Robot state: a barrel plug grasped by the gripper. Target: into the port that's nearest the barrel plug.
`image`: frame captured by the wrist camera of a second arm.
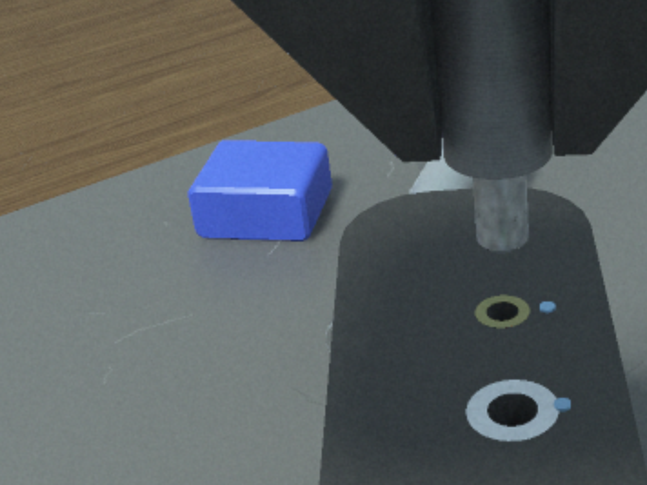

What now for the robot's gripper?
It's lined up and straight, so guide it straight in.
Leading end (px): (503, 243)
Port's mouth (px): (512, 409)
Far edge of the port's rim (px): (511, 393)
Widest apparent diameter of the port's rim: 51 px
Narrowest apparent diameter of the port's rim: 33 px
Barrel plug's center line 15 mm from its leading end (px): (496, 116)
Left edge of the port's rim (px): (487, 411)
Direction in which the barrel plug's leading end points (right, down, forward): [0.02, 0.84, 0.54]
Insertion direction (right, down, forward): [0.02, 0.84, 0.54]
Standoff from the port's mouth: 0.0230 m
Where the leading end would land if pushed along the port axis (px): (511, 409)
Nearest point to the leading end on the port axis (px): (504, 243)
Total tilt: 0.2°
